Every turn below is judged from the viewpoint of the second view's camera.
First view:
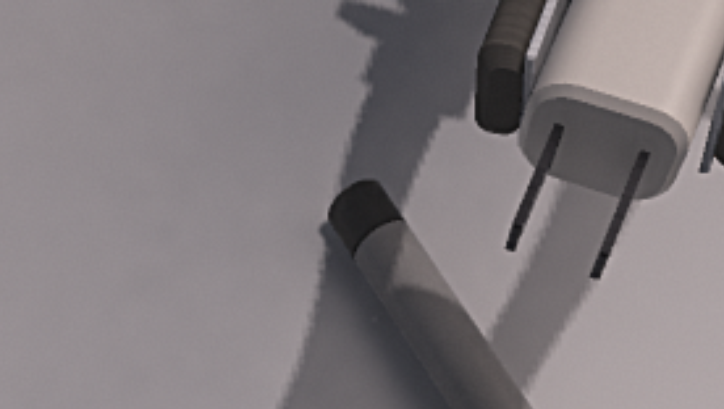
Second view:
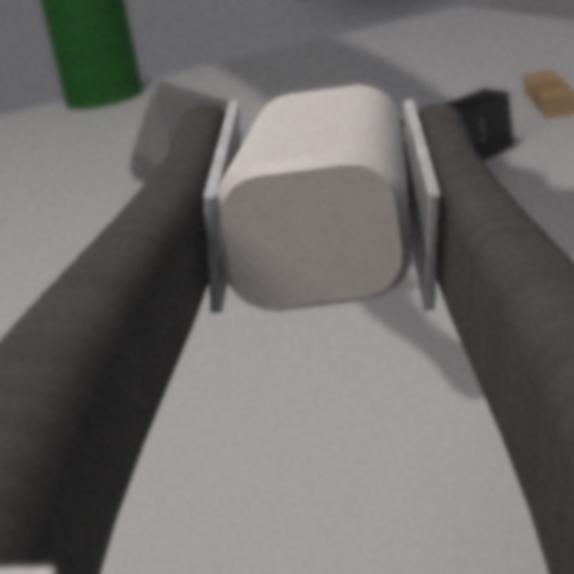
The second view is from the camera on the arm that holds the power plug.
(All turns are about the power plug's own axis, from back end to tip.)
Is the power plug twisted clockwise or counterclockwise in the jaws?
Counterclockwise
